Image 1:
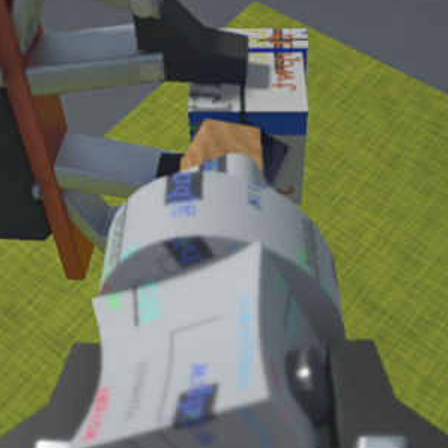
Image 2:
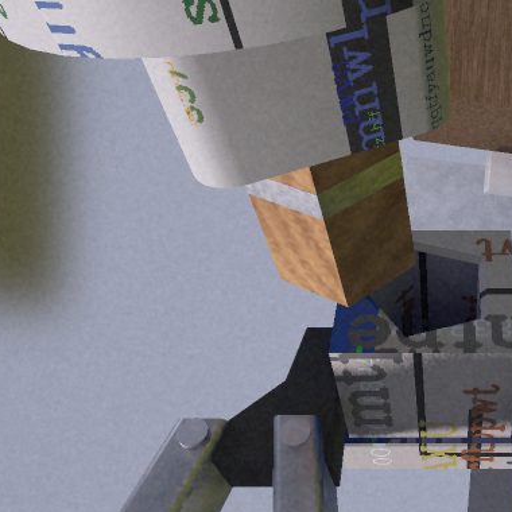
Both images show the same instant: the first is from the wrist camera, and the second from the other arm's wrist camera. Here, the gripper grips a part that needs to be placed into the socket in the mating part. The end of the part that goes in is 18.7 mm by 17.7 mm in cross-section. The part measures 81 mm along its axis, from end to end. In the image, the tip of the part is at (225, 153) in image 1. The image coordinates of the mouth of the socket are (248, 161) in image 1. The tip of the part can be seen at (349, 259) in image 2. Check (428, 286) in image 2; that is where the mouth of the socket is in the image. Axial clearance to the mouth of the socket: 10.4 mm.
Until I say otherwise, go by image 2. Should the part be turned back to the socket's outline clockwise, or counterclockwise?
clockwise
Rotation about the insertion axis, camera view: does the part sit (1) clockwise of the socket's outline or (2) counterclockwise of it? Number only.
2
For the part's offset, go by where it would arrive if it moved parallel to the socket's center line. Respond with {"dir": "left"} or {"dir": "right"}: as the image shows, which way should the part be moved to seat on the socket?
{"dir": "right"}
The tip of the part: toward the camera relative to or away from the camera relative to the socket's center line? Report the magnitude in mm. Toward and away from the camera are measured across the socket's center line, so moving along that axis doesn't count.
4 mm toward
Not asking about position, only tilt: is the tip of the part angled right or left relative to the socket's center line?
right
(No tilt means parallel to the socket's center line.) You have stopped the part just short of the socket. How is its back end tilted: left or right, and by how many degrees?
Left, 4°
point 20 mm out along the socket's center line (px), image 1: (249, 219)
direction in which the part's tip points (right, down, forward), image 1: [-0.03, -0.74, 0.67]
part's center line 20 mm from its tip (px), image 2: (317, 133)
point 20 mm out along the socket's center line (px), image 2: (424, 182)
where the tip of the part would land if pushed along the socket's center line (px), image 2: (358, 309)
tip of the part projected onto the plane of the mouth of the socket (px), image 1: (226, 124)
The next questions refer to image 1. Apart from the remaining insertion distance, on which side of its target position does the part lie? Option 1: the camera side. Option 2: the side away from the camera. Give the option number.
1
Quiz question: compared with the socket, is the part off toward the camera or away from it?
Toward it
